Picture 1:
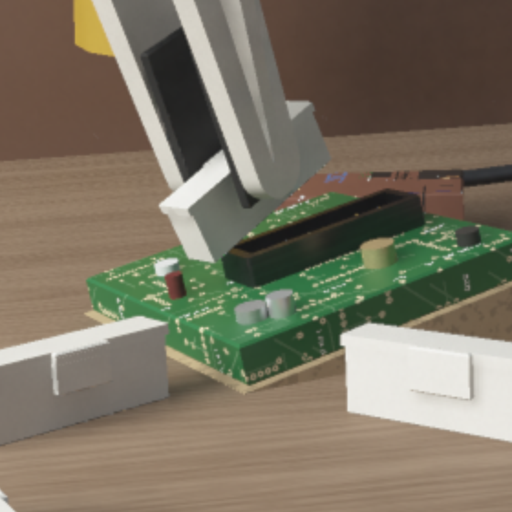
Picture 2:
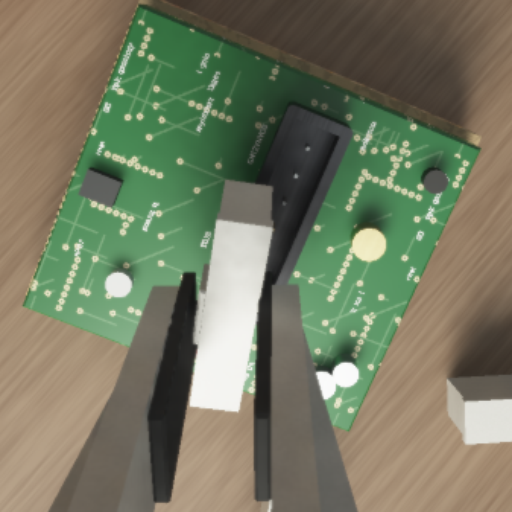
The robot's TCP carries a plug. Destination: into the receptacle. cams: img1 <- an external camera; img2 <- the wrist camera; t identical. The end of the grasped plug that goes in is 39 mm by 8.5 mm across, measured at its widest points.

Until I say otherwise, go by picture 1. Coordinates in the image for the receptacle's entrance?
(320, 221)
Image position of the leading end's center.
(261, 208)
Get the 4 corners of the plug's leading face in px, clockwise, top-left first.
(189, 259), (304, 157), (332, 160), (215, 264)
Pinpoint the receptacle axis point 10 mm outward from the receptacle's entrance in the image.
(311, 177)
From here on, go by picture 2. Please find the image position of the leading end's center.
(234, 270)
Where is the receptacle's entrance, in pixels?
(278, 219)
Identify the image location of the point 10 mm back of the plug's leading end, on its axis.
(230, 305)
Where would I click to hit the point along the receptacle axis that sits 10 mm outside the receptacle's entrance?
(278, 235)
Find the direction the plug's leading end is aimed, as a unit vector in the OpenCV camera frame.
[-0.01, -0.41, 0.91]
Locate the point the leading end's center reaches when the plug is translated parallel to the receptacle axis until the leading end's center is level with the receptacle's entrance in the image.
(236, 259)
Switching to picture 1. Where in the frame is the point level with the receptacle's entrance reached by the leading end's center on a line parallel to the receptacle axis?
(267, 234)
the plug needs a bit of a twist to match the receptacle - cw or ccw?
cw
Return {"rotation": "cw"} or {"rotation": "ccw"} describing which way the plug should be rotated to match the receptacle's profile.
{"rotation": "cw"}
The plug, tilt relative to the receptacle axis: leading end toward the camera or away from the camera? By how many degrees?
Away, 12.1°
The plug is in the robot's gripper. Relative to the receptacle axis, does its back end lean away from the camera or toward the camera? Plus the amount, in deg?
Toward, 12.1°
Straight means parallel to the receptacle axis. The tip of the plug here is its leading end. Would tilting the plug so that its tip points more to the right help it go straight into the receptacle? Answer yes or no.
no
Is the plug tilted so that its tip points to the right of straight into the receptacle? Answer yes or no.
yes
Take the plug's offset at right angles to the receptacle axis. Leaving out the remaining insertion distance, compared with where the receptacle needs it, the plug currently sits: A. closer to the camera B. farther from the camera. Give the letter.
A
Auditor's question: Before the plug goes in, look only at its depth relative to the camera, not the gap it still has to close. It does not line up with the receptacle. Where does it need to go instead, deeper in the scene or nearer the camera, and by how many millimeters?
Deeper in the scene, 1.0 mm
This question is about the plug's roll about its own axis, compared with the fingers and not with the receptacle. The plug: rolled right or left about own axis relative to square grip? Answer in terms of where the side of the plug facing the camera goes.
Left
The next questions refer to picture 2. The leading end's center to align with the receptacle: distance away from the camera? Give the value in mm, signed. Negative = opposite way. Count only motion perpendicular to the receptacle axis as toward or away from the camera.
-9.1
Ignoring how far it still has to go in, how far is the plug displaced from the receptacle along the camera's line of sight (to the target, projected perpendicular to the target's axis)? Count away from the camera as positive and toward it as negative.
+9.1 mm
